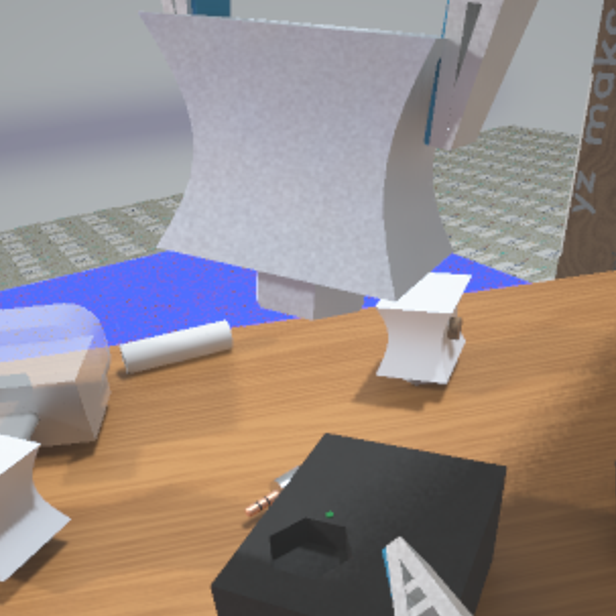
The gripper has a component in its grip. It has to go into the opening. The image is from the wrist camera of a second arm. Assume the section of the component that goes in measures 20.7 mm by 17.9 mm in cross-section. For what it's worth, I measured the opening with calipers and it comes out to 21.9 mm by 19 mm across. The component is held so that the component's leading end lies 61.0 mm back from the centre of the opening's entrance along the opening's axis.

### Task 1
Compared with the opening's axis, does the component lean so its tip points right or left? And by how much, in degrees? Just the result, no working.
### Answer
left, 8°

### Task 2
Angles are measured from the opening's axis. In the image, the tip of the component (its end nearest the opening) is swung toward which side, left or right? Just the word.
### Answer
left

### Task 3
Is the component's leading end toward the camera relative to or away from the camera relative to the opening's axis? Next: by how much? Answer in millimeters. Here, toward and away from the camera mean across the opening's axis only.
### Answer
toward, 1.6 mm

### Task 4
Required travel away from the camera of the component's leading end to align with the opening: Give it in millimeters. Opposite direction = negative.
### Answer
1.6

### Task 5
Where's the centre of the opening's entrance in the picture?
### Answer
[309, 546]

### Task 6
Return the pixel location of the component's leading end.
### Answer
[308, 299]

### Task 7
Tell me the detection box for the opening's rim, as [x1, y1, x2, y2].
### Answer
[269, 518, 351, 577]

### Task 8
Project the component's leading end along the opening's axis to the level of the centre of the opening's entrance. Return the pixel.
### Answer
[327, 549]
